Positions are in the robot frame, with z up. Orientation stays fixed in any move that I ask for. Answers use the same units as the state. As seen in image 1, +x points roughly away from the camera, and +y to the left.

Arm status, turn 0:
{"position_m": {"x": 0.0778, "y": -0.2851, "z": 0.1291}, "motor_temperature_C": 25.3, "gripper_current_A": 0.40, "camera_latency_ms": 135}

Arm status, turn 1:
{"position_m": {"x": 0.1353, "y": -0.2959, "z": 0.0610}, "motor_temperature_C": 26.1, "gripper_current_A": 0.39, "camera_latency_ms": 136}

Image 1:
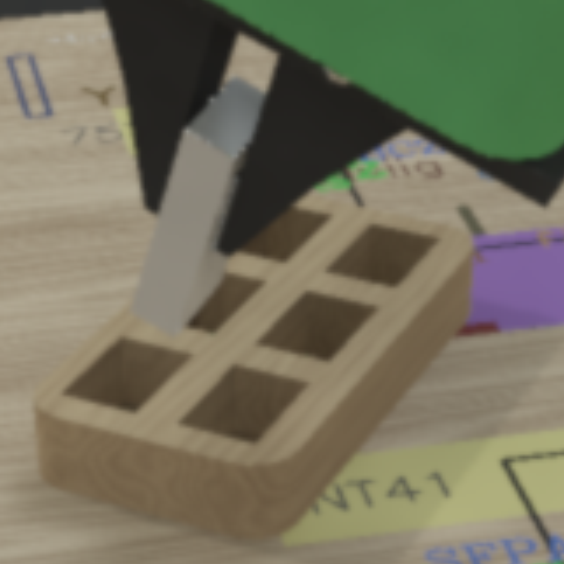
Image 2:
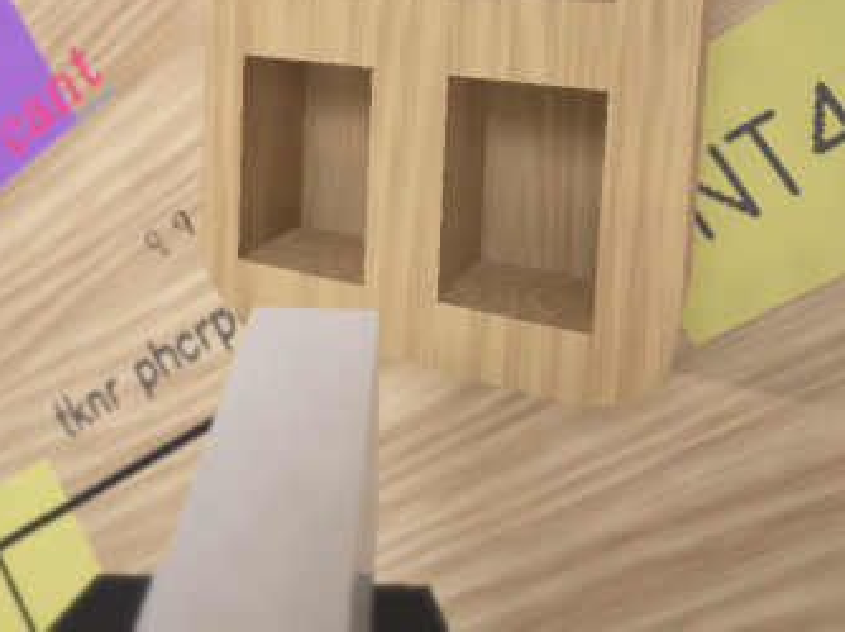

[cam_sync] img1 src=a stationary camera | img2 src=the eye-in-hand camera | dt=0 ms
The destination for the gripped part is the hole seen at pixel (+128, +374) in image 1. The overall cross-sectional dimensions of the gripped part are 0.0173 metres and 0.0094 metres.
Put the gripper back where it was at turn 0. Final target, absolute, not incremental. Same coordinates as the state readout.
{"x": 0.0778, "y": -0.2851, "z": 0.1291}
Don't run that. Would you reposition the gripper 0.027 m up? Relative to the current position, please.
{"x": 0.0000, "y": 0.0000, "z": 0.0270}
